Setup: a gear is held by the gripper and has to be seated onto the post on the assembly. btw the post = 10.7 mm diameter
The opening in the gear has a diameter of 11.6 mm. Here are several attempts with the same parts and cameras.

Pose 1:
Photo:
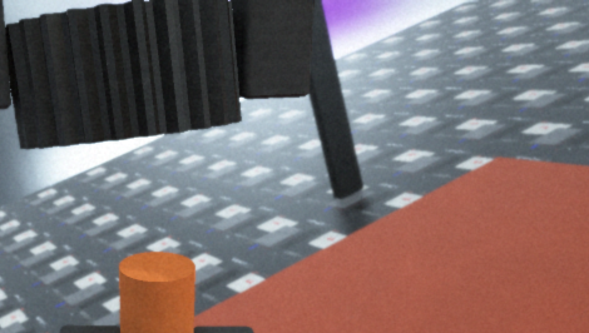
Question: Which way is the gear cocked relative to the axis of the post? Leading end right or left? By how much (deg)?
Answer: right, 7°

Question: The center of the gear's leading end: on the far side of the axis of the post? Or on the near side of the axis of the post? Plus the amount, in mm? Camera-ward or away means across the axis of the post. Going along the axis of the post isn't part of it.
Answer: far side, 4.2 mm

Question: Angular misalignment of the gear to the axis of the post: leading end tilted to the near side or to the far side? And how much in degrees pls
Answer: near side, 11°

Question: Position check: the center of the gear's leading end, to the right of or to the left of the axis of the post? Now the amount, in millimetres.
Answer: left, 3.6 mm
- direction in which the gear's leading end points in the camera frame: [0.12, 0.96, 0.26]

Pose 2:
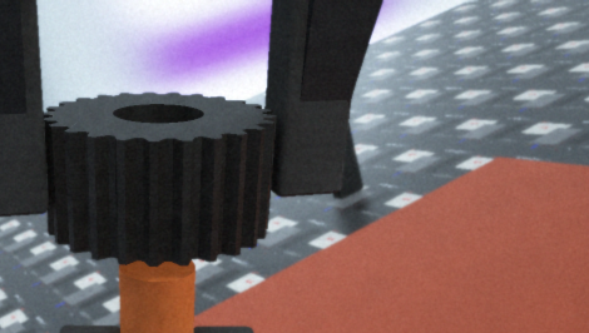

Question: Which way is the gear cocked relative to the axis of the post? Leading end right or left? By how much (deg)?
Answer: 0°

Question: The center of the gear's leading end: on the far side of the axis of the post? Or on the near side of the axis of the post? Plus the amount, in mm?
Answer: 0.0 mm

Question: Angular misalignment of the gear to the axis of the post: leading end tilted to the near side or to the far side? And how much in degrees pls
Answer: 0°

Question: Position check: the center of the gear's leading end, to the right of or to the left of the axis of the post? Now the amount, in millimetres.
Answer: 0.0 mm
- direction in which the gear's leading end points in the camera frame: [-0.01, 0.90, 0.44]

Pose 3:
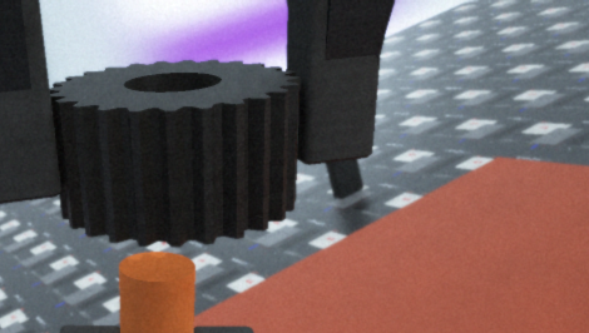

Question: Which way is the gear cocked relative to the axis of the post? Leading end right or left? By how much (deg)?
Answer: right, 3°

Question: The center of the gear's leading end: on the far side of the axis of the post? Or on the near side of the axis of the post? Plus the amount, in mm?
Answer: near side, 4.6 mm

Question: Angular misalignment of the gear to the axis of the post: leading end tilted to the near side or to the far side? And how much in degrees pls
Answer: far side, 1°

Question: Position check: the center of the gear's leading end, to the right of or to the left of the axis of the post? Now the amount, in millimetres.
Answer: right, 2.6 mm
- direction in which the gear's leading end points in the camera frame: [0.05, 0.89, 0.46]

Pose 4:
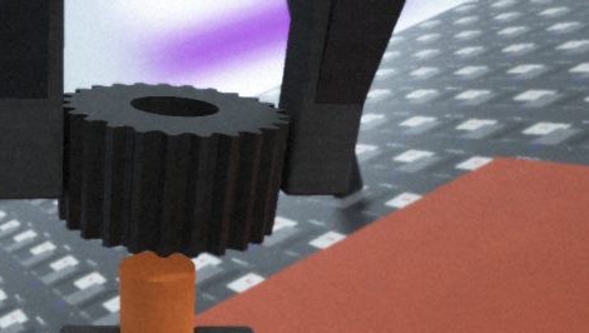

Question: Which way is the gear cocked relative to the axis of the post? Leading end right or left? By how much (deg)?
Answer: left, 4°

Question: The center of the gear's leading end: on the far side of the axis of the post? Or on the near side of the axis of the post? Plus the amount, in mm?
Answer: far side, 2.1 mm

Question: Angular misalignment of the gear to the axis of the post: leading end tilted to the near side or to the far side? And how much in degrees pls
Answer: far side, 1°

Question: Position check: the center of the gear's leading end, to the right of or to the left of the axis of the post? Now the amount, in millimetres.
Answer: right, 1.1 mm
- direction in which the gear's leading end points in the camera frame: [-0.07, 0.89, 0.45]

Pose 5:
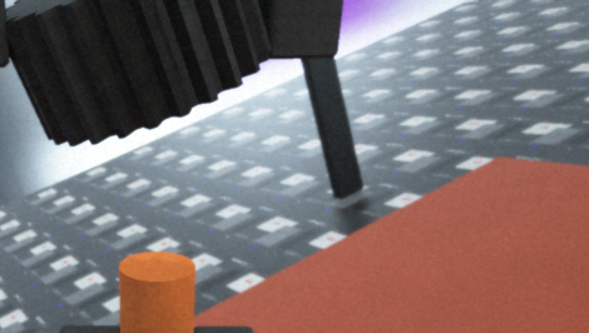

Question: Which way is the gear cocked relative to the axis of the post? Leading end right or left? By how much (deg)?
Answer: right, 21°

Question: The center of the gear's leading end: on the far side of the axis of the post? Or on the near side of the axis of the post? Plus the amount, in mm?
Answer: near side, 0.3 mm

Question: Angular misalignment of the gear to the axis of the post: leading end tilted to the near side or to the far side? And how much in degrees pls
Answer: far side, 6°

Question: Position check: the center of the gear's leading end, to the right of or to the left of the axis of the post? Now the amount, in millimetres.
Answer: left, 0.3 mm
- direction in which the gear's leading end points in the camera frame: [0.35, 0.80, 0.49]

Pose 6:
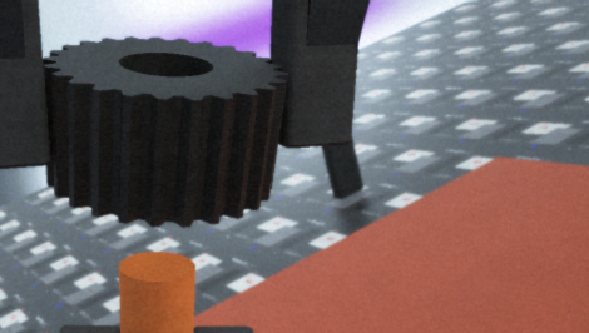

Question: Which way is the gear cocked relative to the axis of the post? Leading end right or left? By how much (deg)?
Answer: left, 3°

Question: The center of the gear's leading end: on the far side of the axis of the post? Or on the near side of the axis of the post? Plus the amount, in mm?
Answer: far side, 0.3 mm

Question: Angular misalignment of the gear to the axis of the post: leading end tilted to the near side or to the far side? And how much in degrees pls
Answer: far side, 6°

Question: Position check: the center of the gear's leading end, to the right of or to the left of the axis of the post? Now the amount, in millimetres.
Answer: right, 0.2 mm
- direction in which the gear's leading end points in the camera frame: [-0.05, 0.85, 0.52]
